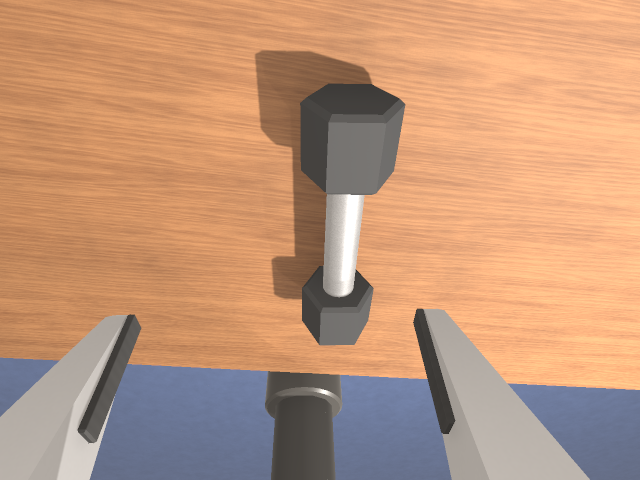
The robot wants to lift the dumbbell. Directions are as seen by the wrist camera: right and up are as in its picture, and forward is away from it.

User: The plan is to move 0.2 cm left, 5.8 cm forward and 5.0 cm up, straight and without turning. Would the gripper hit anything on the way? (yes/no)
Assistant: no
